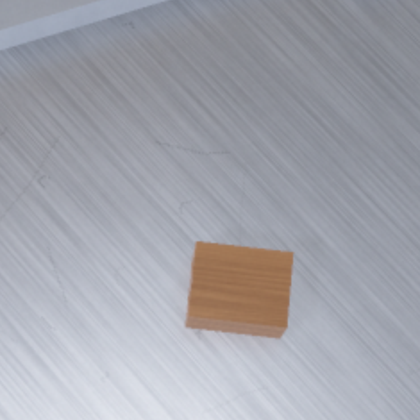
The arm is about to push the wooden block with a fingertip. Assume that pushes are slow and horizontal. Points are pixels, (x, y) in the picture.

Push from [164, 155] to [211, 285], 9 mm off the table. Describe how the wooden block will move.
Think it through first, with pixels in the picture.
In the picture, it goes mostly down.
The center of mass is at [238, 290].
The push's line passes left of the center of mass.
Pushing down, left of the center of mass, turns it counterclockwise.
Answer: It slides, and turns counterclockwise by about 40° (seen from above).
